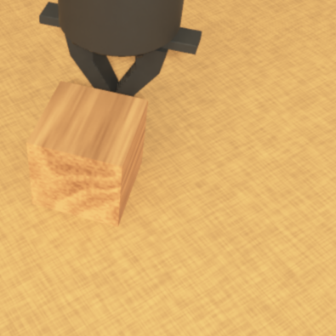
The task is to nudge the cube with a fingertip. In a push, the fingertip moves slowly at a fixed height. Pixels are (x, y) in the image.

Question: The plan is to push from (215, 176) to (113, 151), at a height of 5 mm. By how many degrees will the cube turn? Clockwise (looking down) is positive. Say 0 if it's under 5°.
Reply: -51
